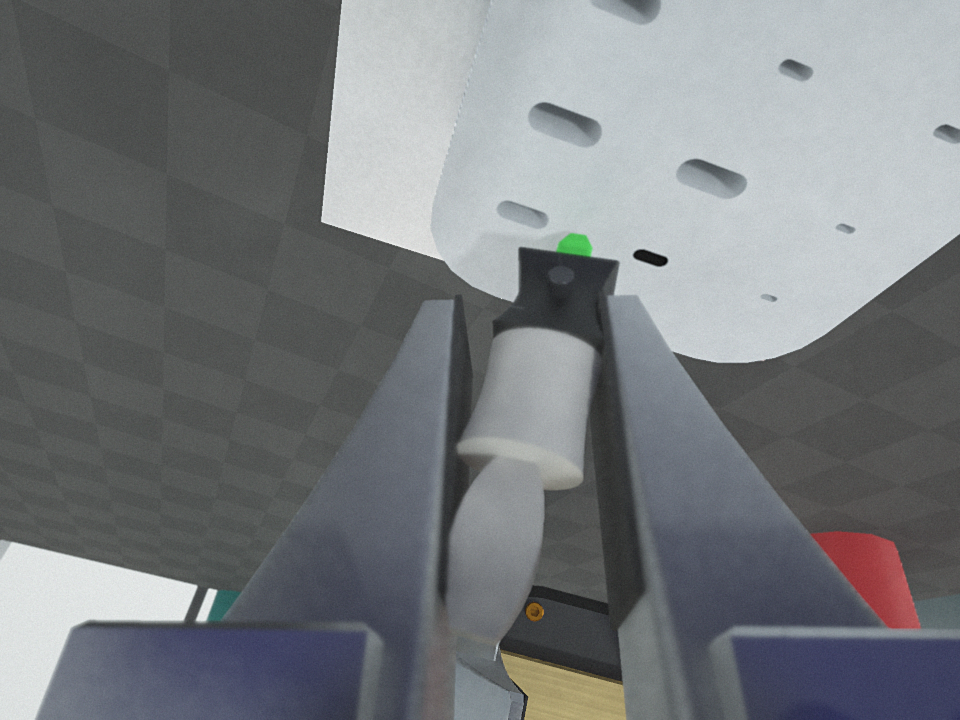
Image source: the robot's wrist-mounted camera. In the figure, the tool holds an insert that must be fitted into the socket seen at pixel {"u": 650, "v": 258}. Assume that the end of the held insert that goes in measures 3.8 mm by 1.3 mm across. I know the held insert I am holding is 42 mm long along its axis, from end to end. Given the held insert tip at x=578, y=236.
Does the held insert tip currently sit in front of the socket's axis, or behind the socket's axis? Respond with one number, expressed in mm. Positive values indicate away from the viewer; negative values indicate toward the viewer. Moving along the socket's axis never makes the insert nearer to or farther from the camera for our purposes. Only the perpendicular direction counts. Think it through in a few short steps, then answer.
Leading end at x=578, y=236, socket at x=650, y=258
Gap along the axis ≈ 1.4 mm
Pushed straight in, it lands at x=578, y=227
Its miss has a component of 34.5 px toward the viewer
Scale that way ≈ 6.79 px/mm
Offset = 34.5 / 6.79 = 5.1 mm
Final answer: -5.1
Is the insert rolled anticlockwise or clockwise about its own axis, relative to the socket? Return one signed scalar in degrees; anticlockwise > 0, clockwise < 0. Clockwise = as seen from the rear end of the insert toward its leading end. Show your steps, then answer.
Across its leading end, its midline runs from x=568, y=234 to x=587, y=237
Matched to the socket, that would run from x=569, y=232 to x=586, y=239
So it's rolled about 21° anticlockwise
Final answer: 21
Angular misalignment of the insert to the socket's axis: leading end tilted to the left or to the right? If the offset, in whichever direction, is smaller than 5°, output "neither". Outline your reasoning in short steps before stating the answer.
Leading end at x=578, y=236
30 mm back along its center line: x=513, y=482
If it were straight, that would be at x=566, y=493
The difference has a component of 52.3 px to the left
At about 12.74 px/mm, that's 52.3 / 12.74 = 4.1 mm
Its rear end leans asin(4.1 / 30) = 8° that way, so its leading end points to the right
Final answer: Right
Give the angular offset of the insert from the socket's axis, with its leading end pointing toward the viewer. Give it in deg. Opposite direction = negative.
-2
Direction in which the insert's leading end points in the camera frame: [0.27, -0.77, 0.58]
